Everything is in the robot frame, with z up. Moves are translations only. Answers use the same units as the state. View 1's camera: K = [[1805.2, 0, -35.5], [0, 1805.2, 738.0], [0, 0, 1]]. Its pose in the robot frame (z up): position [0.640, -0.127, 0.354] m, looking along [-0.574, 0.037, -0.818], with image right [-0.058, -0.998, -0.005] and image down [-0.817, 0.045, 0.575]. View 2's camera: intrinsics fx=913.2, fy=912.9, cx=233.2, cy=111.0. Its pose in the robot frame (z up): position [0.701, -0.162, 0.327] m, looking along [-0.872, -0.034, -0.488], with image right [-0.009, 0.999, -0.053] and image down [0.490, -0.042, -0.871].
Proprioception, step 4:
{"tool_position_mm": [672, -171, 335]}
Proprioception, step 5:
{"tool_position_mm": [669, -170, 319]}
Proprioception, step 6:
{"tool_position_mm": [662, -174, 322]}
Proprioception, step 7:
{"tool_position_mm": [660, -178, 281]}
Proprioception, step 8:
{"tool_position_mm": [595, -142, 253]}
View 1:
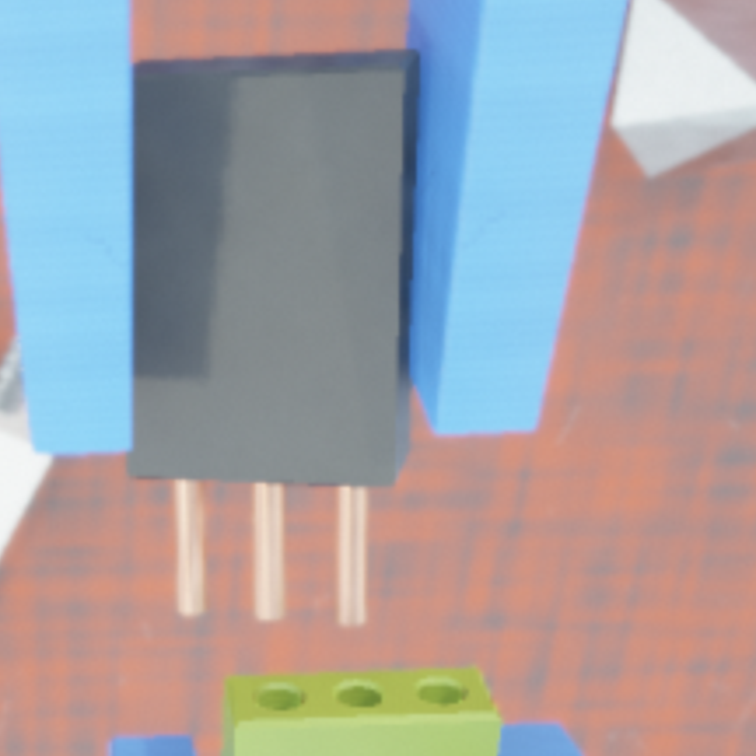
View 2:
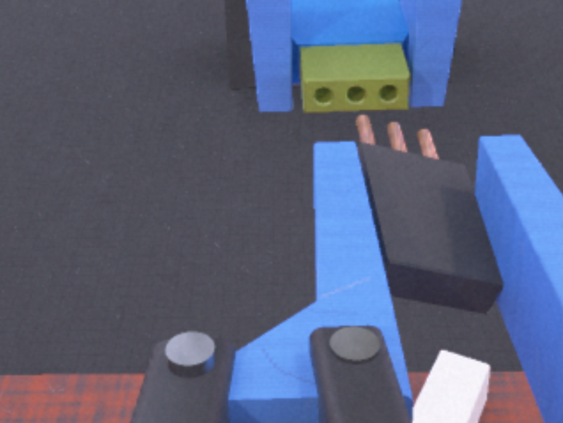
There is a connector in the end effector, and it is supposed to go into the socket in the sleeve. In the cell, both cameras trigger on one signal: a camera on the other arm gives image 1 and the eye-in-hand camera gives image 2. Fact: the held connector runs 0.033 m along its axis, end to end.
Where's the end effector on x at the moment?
595 mm
